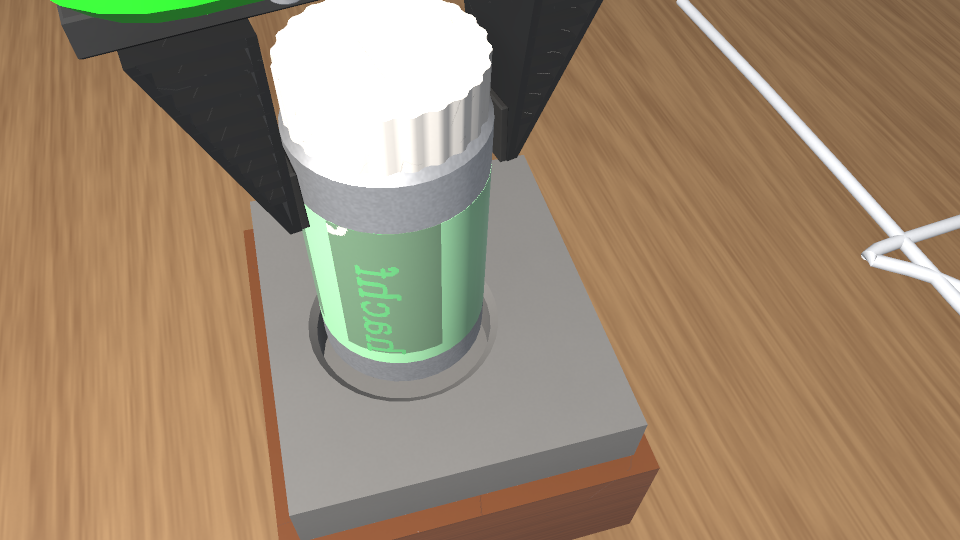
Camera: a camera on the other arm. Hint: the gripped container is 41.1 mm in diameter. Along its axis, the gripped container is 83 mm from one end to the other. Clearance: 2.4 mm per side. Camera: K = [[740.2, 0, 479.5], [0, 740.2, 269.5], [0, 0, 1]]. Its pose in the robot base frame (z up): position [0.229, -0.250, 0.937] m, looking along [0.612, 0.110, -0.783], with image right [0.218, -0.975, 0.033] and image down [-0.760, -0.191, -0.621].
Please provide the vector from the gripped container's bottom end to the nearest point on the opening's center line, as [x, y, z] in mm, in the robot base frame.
[0.0, 0.0, 0.0]
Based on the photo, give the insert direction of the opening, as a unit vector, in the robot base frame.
[0.00, 0.00, -1.00]
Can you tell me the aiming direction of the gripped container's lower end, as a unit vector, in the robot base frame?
[0.00, 0.00, -1.00]
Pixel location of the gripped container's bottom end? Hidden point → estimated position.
(404, 317)
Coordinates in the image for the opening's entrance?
(404, 317)
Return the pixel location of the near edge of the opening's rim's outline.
(410, 393)
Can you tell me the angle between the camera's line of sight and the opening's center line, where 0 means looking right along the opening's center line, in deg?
35 deg
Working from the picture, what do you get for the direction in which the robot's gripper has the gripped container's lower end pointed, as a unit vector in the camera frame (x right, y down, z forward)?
[-0.03, 0.62, 0.78]
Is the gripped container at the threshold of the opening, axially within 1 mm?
Yes
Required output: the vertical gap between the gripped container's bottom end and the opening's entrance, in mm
0.2 mm
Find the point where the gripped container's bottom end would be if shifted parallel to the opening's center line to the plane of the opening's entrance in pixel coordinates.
(404, 317)
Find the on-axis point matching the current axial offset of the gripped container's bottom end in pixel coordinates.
(404, 317)
